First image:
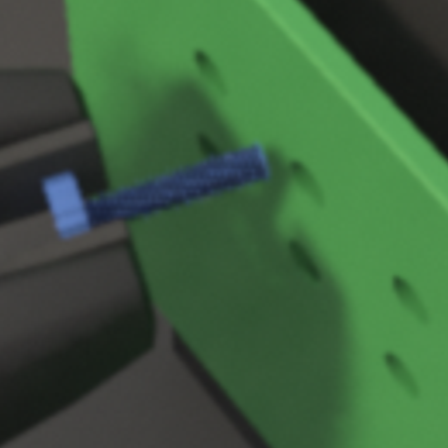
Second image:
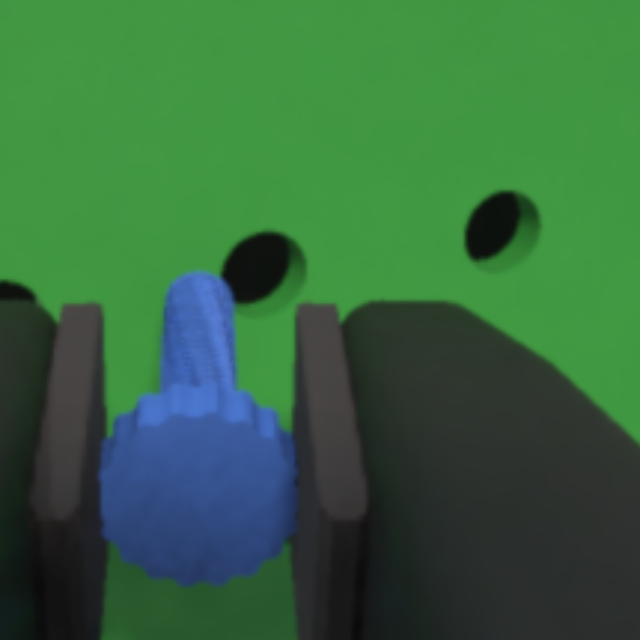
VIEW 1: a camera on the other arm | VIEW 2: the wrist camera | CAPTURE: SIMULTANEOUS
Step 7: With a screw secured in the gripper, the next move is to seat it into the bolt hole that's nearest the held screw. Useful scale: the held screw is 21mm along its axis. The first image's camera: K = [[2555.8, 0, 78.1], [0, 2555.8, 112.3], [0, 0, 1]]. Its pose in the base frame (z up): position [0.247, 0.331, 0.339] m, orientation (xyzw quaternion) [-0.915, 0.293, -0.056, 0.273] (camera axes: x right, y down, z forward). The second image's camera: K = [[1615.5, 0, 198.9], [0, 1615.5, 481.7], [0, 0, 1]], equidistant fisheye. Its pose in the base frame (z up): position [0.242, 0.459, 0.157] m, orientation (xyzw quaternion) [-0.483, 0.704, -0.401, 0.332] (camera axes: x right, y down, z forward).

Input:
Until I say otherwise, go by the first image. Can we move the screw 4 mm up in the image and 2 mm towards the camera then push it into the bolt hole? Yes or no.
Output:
No. That move goes the wrong way. Tilt the screw's tail end 15 degrees down in the image and 13 degrees towards the camera, pivoting on its tip. Shift the screw 4 mm down in the image and 2 mm towards the camera. Then push it straight in.
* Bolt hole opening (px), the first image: [307, 183]
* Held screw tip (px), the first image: [263, 160]
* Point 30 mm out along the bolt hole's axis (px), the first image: [52, 347]
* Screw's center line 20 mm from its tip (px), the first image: [69, 223]
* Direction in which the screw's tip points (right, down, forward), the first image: [0.95, -0.31, 0.03]
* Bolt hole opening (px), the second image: [264, 275]
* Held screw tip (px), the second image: [198, 301]
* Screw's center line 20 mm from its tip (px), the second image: [198, 489]
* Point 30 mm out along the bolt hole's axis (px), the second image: [505, 488]
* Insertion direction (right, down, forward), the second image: [-0.31, -0.41, 0.85]
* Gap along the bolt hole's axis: 2 mm
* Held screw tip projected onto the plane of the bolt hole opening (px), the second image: [189, 292]
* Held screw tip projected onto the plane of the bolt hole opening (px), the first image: [278, 151]
